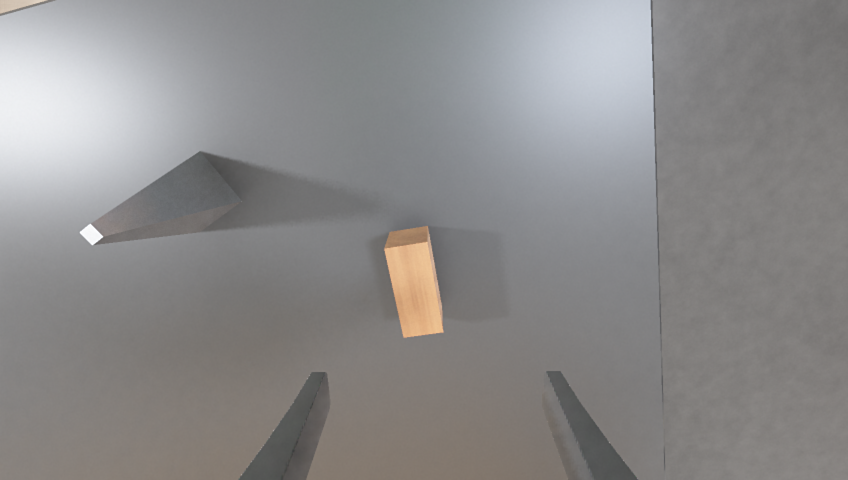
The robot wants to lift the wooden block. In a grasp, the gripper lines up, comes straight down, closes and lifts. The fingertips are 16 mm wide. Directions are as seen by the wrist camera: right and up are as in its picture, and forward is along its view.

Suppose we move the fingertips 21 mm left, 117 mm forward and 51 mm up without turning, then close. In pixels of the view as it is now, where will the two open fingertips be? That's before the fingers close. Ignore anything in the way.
(340, 241) and (456, 239)

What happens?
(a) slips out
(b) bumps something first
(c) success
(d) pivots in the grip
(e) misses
c
